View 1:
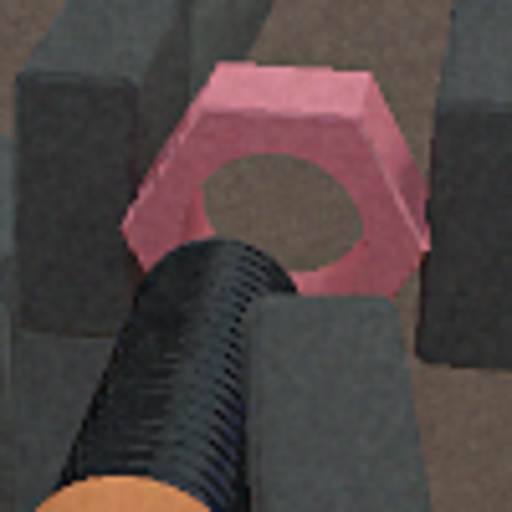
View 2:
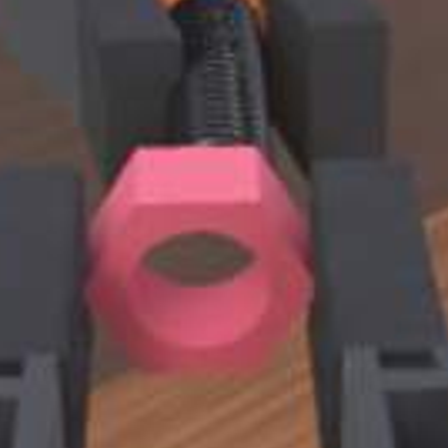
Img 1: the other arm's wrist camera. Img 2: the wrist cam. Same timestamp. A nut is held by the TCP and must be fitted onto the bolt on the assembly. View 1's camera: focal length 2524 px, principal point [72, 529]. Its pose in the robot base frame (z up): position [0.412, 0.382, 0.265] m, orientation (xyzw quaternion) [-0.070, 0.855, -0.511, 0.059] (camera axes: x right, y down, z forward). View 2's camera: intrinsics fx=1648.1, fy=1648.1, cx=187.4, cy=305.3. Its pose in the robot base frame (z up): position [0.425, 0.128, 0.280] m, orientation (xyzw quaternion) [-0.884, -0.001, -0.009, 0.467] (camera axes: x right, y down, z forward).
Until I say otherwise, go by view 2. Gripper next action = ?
Move the nut 1.9 mm right and 1.3 mm to the far side. Then slide it straight on.
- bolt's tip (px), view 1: [220, 314]
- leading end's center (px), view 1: [272, 240]
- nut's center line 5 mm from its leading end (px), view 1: [281, 211]
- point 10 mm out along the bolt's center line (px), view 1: [241, 250]
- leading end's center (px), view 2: [197, 231]
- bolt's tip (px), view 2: [219, 189]
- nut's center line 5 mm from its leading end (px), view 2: [198, 265]
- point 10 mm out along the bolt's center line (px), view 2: [222, 253]
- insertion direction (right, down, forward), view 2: [-0.01, -0.58, 0.82]
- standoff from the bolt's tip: 8.7 mm
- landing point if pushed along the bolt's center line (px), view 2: [196, 176]
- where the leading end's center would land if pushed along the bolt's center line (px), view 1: [255, 295]
